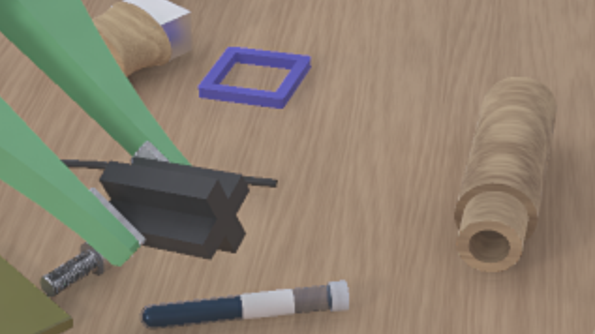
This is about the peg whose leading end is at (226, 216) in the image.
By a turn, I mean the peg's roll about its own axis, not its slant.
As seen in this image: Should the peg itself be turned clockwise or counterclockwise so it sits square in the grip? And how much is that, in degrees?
21° clockwise

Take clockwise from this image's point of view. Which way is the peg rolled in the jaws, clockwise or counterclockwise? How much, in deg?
21° counterclockwise

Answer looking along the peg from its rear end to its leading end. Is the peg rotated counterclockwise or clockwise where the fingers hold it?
clockwise

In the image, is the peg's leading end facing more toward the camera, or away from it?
toward
